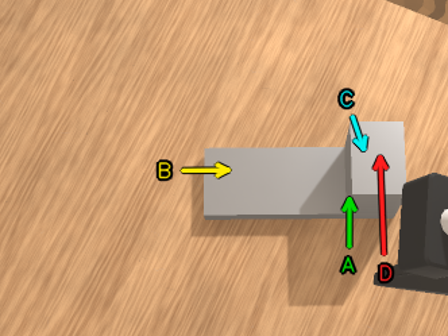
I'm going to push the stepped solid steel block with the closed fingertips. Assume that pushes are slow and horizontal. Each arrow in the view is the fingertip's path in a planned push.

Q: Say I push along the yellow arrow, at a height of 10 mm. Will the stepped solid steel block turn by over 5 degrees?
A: No.
